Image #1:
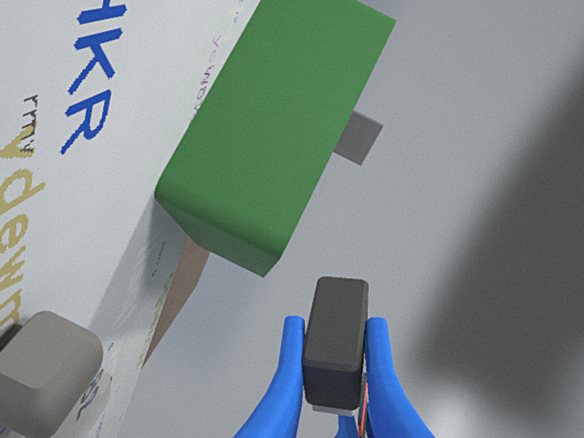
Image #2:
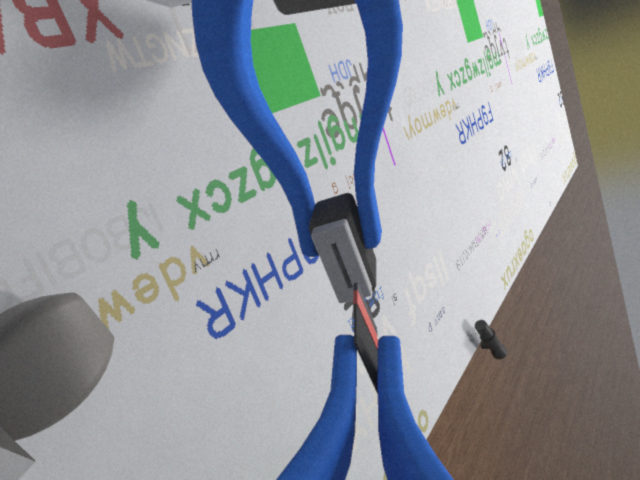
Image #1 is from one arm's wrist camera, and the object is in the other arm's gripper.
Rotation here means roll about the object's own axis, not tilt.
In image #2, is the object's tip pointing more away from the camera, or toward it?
Away
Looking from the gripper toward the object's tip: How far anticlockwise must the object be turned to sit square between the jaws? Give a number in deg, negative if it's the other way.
-20
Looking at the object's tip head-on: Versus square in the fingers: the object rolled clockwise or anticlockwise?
Clockwise
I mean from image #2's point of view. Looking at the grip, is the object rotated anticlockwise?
Yes
